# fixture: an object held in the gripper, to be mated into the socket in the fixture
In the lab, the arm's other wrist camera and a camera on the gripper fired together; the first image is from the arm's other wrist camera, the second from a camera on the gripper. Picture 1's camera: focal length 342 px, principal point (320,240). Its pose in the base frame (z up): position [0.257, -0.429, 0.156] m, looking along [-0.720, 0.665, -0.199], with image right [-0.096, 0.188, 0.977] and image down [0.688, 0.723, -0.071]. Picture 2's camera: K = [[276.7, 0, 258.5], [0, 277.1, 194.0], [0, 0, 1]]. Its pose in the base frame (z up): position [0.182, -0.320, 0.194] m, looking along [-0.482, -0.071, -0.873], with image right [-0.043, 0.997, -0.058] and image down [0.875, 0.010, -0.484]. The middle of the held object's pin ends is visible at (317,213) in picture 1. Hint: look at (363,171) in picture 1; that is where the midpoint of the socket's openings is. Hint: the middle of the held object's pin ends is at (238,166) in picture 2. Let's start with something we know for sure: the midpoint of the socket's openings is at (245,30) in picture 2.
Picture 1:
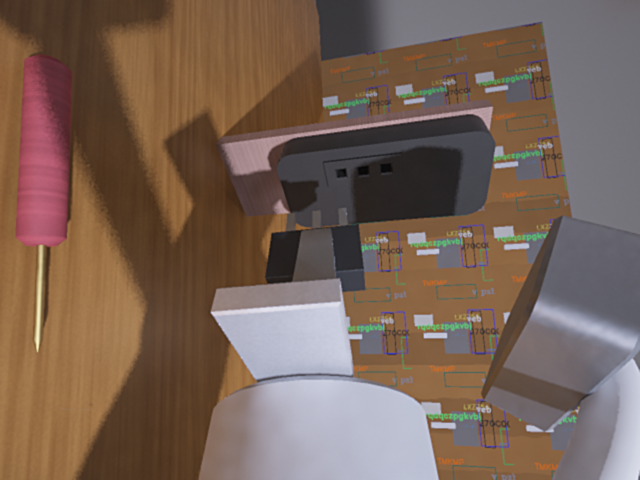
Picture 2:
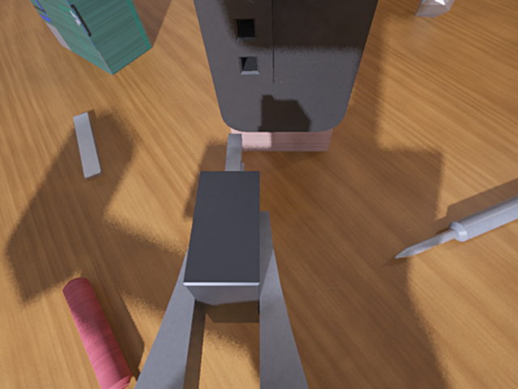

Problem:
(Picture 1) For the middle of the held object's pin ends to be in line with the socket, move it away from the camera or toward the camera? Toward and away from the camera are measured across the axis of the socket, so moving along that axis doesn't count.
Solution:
Toward
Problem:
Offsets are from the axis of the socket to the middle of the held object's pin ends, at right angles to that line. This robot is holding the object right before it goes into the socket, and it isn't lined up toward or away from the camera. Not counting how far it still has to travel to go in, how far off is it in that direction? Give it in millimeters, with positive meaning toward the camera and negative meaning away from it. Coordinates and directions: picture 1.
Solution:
-3 mm
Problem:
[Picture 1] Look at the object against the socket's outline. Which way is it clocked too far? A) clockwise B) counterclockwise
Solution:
A
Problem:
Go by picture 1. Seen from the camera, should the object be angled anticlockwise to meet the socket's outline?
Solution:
Yes
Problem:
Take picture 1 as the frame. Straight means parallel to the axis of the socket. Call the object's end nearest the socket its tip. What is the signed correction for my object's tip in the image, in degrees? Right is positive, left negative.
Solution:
6°
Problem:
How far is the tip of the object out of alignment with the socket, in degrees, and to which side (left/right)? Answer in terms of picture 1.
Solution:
6 degrees, left
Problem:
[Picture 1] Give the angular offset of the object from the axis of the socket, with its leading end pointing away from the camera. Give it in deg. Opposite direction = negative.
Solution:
-2
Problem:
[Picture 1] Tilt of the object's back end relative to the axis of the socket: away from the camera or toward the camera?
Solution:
Away
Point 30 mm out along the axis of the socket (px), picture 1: (363,206)
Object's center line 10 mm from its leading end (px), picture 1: (316,228)
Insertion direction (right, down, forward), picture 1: [0.10, -0.69, 0.72]
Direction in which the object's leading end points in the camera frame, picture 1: [0.00, -0.71, 0.70]
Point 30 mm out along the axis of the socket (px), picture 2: (237,101)
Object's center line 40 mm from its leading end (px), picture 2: (230,303)
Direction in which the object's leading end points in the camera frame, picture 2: [0.00, -0.83, 0.56]
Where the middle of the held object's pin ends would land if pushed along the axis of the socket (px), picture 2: (245,88)
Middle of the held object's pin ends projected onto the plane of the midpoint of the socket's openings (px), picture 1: (323,172)
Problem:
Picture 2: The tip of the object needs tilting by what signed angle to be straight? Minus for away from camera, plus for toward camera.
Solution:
+6°
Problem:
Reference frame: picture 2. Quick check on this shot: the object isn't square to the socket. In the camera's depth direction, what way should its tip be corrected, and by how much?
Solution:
Toward the camera, 6°
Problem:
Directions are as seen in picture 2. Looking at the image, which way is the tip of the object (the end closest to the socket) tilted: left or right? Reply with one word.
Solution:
left
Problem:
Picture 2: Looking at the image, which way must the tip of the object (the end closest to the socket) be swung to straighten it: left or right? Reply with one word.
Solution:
right
